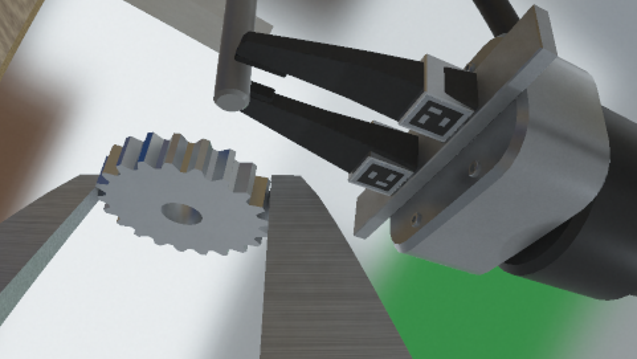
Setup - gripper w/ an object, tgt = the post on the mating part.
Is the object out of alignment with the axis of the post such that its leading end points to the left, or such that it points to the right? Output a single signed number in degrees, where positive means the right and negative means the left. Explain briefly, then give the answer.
Leading end at (188, 186)
10 mm back along its center line: (180, 219)
If it were straight, that would be at (184, 220)
The difference has a component of 4.9 px to the left
At about 3.95 px/mm, that's 4.9 / 3.95 = 1.2 mm
Its rear end leans asin(1.2 / 10) = 7° that way, so its leading end points to the right
=> +7
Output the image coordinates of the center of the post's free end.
(230, 103)
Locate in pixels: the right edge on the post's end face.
(245, 104)
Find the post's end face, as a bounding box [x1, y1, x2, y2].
[216, 94, 245, 111]
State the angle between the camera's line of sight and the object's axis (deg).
60 deg
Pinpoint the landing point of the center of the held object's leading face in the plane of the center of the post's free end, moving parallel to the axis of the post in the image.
(200, 99)
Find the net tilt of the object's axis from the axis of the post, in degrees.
7 deg
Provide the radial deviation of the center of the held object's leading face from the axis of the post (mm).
8.9 mm
